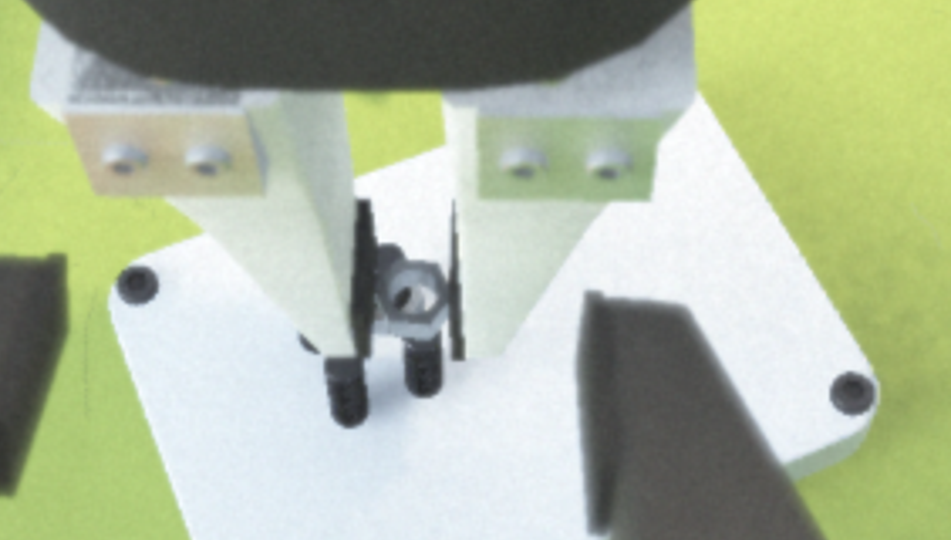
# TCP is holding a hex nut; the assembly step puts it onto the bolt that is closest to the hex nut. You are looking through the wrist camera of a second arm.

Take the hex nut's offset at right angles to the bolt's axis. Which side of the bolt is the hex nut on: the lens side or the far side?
the lens side
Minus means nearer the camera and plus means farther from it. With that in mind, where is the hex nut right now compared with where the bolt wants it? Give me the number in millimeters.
-2.6 mm
